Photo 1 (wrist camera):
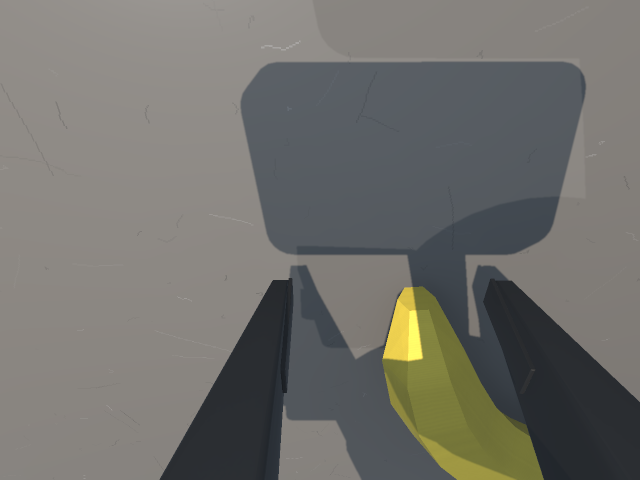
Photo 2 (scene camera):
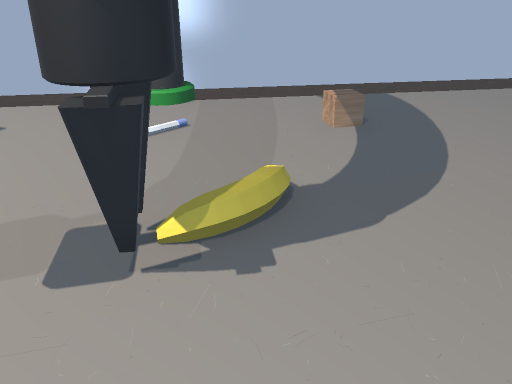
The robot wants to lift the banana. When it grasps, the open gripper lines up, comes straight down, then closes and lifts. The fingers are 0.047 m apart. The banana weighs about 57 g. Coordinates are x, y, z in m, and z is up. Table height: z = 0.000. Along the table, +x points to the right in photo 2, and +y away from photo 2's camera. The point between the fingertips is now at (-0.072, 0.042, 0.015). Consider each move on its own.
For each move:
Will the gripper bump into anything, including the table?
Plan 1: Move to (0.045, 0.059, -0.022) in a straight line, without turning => Yes.
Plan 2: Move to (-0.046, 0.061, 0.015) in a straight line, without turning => No.
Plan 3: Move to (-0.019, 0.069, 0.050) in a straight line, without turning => No.
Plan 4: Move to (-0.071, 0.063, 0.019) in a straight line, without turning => No.
